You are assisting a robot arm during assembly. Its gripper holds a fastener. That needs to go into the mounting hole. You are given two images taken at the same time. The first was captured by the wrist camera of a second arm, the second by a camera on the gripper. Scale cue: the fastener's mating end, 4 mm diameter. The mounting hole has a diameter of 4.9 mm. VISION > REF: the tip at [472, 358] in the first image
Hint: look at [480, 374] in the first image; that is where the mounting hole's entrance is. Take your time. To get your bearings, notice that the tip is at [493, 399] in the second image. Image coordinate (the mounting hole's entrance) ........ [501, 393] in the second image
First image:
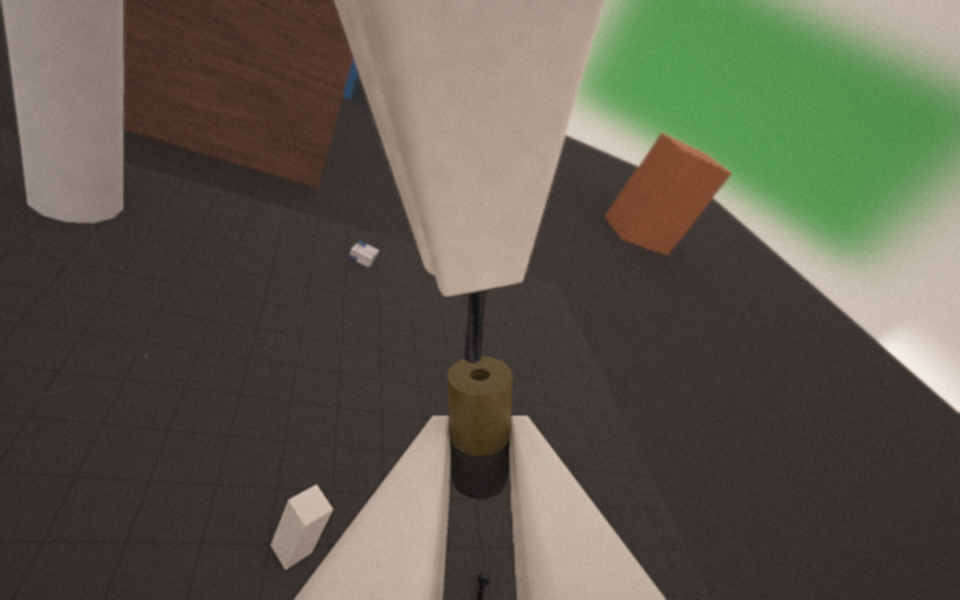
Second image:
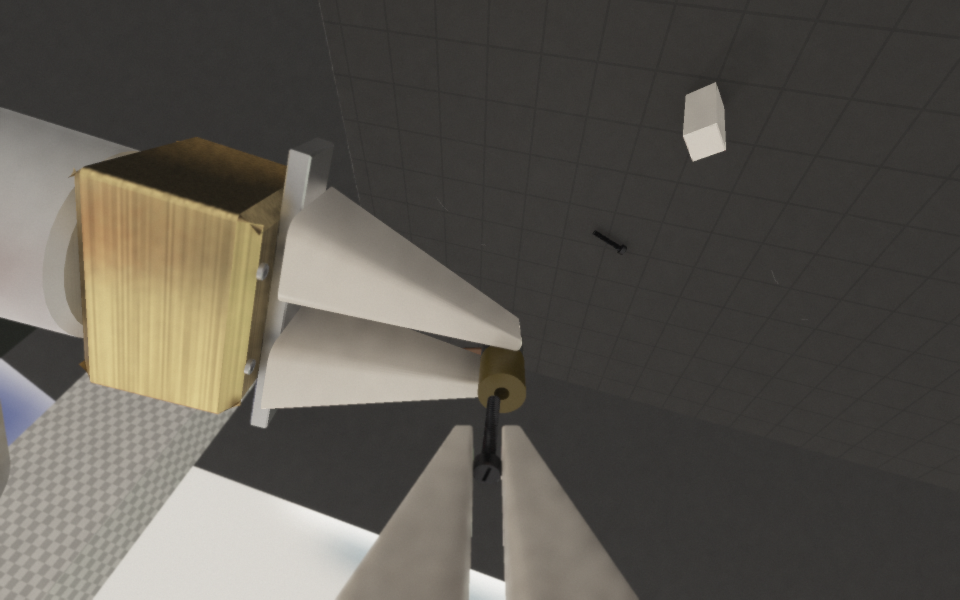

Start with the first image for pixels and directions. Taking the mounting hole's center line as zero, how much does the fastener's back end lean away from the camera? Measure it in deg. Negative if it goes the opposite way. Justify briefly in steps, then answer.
If it were straight, the fastener would be seen about 56° from end-on
It's seen about 55° from end-on
Its back end leans 56 - 55 = 1° towards the camera, so its tip points away from the camera
Answer: -1
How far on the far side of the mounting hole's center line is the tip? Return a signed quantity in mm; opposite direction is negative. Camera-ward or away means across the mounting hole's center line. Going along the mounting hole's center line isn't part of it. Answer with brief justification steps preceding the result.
The first image: tip at [472, 358], mounting hole at [480, 374]
The second image: tip at [493, 399], mounting hole at [501, 393]
Let g be the gap along the axis, d the offset away from the first image's camera, and s the offset to the right in the first image
s ≈ -1.6 mm
In the first image it looks 3.5 mm out along the axis: 0.81 g + 0.58 d + 0.01 s = 3.5
In the second image it looks -2.3 mm across the axis (right is positive): 0.95 d - 0.31 s = -2.3
Solving: g = 6.4 mm, d = -2.9 mm
Answer: -2.9
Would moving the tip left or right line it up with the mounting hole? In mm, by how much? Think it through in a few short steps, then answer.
Tip at [472, 358], mounting hole at [480, 374]
Gap along the axis ≈ 6.4 mm
Pushed straight in, it lands at [472, 382]
Its miss has a component of 7.1 px left
Scale that way ≈ 4.3 px/mm
Offset = 7.1 / 4.3 = 1.7 mm
Answer: Right, 1.7 mm
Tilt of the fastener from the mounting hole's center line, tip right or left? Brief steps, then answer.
Tip at [472, 358]
10 mm back along its center line: [475, 320]
If it were straight, that would be at [472, 319]
The difference has a component of 2.6 px right
At about 4.68 px/mm, that's 2.6 / 4.68 = 0.6 mm
Its back end leans asin(0.6 / 10) = 3° that way, so its tip points left
Answer: Left
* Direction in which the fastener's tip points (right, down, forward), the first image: [-0.06, 0.88, 0.47]
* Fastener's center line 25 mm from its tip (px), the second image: [487, 465]
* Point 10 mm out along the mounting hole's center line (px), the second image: [501, 414]
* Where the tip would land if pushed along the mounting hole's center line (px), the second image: [494, 387]
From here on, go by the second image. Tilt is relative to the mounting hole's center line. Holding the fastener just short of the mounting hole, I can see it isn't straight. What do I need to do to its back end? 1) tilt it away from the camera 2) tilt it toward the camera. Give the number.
2
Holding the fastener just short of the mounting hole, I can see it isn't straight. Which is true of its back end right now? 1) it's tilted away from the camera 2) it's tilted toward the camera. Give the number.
1
